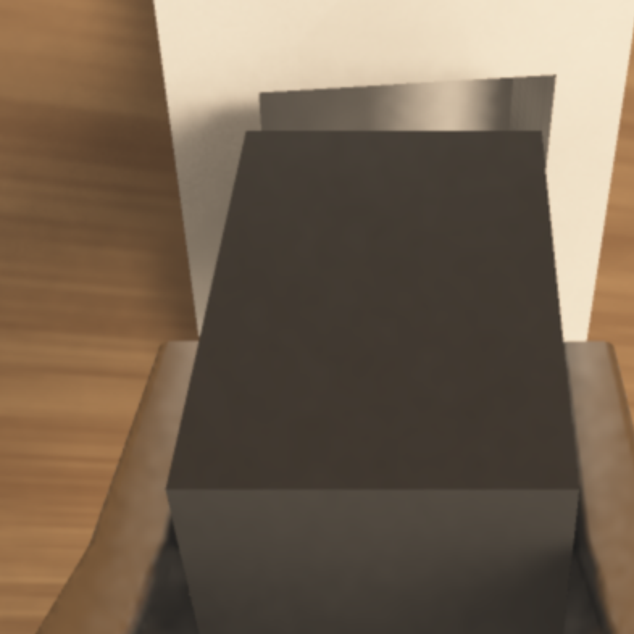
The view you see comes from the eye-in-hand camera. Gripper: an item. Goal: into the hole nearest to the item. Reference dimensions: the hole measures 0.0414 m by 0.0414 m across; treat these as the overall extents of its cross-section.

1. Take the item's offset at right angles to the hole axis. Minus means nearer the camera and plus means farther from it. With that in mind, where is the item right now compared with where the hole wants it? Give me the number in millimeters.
-2.9 mm

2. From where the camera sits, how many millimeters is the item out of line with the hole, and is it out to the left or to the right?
2.9 mm, to the left

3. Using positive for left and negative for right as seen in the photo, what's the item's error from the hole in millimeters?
+2.9 mm

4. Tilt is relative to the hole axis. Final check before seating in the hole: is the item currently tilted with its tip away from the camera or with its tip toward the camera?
It is tilted with its tip 2° away from the camera.

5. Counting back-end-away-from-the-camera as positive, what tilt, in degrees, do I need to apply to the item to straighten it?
2 degrees

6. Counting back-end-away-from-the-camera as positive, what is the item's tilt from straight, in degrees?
-2 degrees

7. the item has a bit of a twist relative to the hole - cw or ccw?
ccw

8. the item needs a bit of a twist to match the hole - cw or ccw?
cw

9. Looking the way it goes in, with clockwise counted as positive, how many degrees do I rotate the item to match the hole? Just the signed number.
+2

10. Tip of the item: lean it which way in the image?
Left

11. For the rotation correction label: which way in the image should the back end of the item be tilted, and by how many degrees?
Right, 10°
